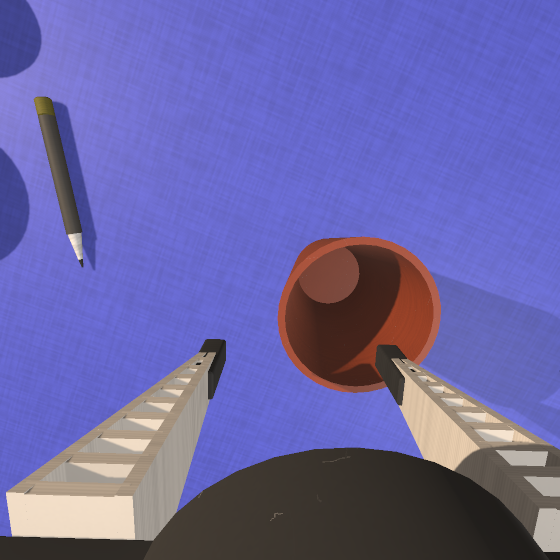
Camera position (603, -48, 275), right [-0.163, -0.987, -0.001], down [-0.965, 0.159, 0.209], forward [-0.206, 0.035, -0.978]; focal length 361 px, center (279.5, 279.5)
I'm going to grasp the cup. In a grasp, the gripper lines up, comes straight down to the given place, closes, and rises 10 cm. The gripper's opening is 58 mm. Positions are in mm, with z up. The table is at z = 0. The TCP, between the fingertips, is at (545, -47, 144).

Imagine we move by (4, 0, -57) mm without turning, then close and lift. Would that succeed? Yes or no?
Yes

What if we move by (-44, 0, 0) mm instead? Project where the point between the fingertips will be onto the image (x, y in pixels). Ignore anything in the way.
(317, 452)

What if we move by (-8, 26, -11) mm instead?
(242, 369)

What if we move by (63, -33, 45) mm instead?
(415, 155)

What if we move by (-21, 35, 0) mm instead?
(222, 414)

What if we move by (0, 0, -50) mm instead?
(295, 314)

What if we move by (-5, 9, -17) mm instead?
(280, 351)

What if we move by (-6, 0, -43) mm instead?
(297, 329)
